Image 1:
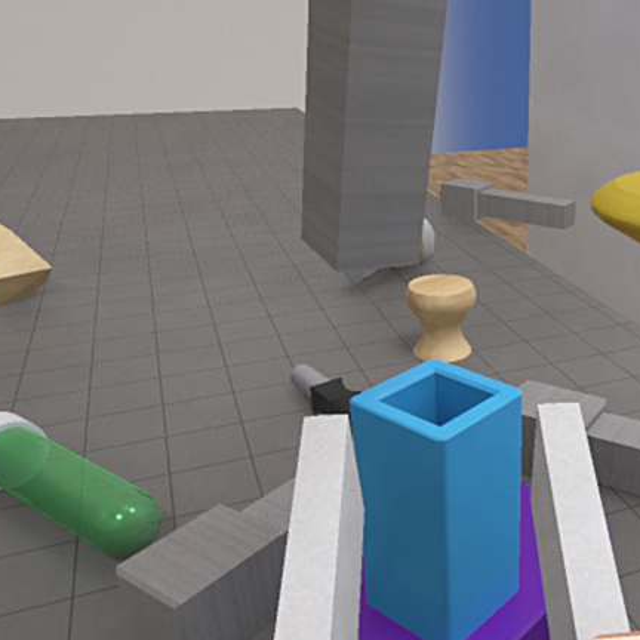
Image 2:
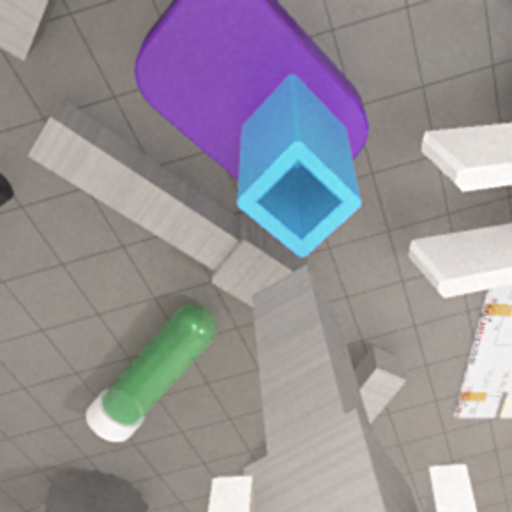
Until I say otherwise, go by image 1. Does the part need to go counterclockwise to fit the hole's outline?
Yes
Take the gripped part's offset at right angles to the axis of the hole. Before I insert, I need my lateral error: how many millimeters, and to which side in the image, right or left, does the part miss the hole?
12.8 mm, left
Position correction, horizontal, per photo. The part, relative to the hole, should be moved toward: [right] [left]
Right
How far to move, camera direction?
3.0 mm toward the camera.
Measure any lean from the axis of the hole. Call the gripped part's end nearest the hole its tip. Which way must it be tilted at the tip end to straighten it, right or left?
right
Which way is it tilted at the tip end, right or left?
left
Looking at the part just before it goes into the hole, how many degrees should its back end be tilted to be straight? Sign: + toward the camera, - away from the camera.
-4°
